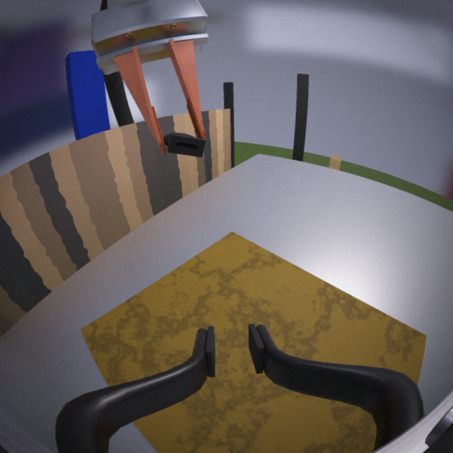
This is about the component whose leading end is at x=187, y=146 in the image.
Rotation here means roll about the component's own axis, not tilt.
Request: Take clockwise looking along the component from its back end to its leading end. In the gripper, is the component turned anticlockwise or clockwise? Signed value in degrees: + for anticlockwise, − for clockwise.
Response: 25
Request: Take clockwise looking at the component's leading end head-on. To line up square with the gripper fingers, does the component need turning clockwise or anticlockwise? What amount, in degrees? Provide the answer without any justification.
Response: anticlockwise, 25°
